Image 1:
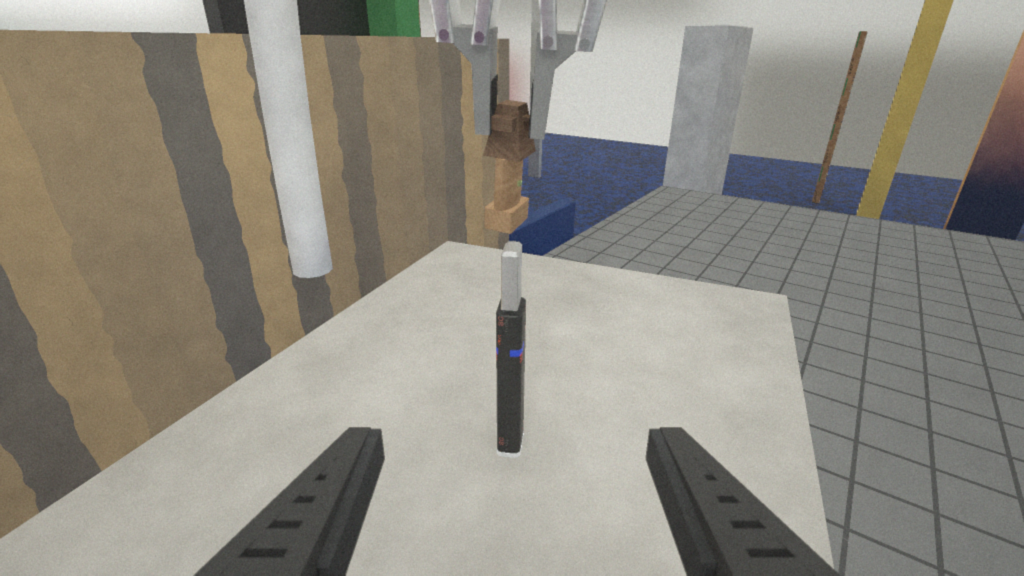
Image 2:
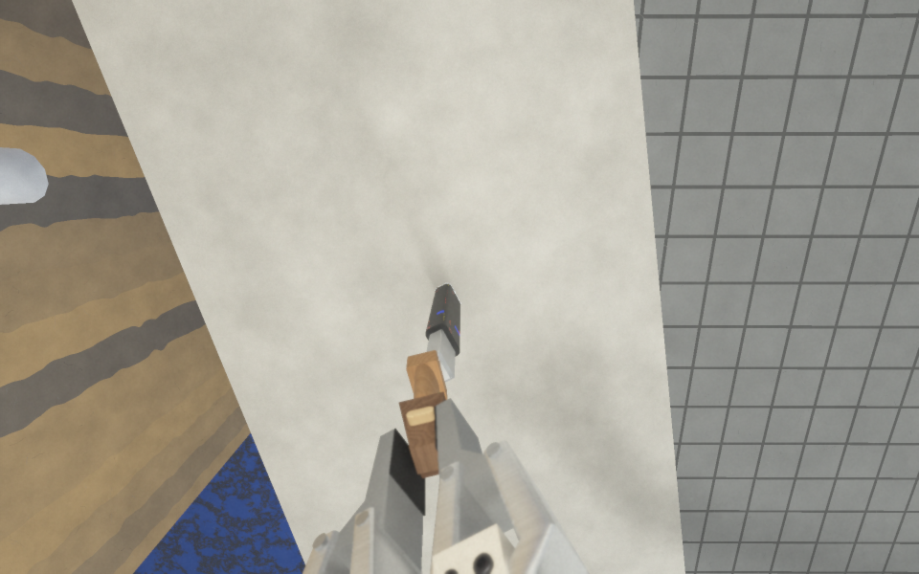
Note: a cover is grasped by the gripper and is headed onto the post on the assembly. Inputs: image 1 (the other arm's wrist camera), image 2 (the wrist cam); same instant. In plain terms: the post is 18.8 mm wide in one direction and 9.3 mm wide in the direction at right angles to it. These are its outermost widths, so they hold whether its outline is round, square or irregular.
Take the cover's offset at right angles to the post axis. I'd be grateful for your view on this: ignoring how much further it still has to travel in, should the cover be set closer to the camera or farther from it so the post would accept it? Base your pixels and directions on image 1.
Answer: closer

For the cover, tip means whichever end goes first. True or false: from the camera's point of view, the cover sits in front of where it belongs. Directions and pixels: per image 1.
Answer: False

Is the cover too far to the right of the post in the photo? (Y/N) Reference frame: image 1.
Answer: N

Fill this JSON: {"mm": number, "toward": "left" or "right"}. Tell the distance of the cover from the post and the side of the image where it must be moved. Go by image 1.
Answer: {"mm": 2.9, "toward": "right"}

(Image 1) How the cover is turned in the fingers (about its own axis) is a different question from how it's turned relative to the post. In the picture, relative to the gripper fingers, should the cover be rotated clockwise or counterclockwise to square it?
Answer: It should be rotated counterclockwise.

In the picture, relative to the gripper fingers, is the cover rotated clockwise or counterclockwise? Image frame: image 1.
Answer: It's rotated clockwise.

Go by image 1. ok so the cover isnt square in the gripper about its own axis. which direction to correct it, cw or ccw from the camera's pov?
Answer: ccw

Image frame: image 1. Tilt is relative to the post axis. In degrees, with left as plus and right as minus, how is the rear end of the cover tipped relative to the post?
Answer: -2.7°

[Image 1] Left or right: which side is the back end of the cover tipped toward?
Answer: Right

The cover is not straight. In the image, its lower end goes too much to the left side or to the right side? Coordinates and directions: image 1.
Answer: left

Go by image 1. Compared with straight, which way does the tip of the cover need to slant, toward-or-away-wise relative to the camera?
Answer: Toward the camera

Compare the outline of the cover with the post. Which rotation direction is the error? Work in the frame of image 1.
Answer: Clockwise
